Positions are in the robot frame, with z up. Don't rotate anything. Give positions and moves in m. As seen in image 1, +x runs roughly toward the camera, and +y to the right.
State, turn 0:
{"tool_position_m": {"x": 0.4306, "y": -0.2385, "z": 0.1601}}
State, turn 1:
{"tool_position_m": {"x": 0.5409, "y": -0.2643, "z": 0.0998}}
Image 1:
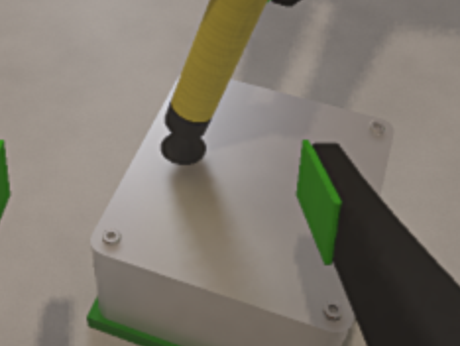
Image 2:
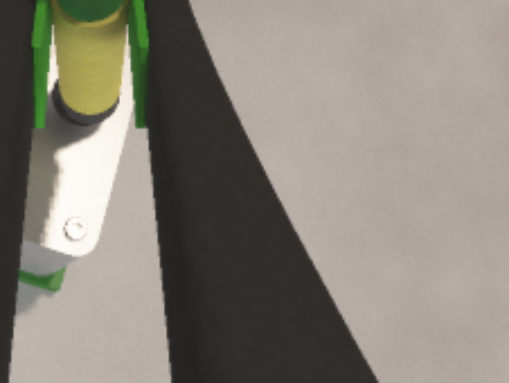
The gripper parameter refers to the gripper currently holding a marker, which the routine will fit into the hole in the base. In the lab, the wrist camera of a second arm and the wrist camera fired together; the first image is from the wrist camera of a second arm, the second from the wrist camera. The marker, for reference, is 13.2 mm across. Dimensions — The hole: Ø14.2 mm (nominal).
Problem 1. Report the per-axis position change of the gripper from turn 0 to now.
{"x": 0.1103, "y": -0.0258, "z": -0.0603}

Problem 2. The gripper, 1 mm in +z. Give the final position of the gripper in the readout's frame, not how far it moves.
{"x": 0.5409, "y": -0.2643, "z": 0.1008}
